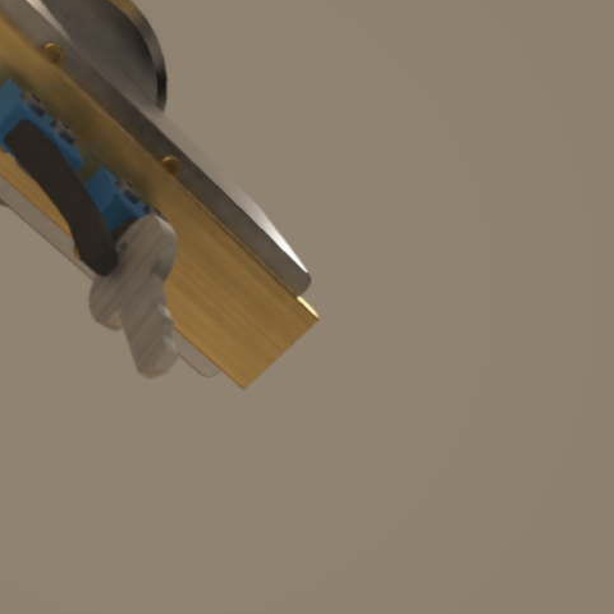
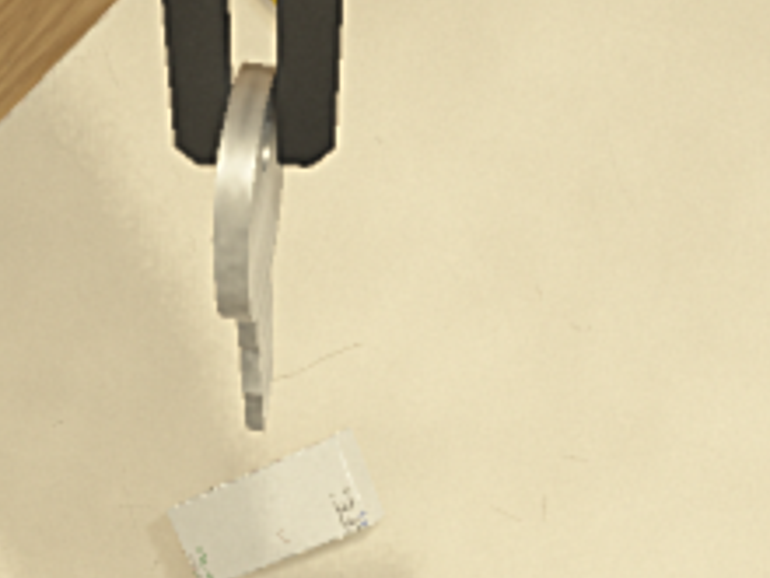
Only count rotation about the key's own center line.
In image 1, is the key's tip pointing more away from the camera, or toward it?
Toward
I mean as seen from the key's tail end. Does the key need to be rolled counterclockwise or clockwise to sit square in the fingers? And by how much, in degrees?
Counterclockwise, 9 deg
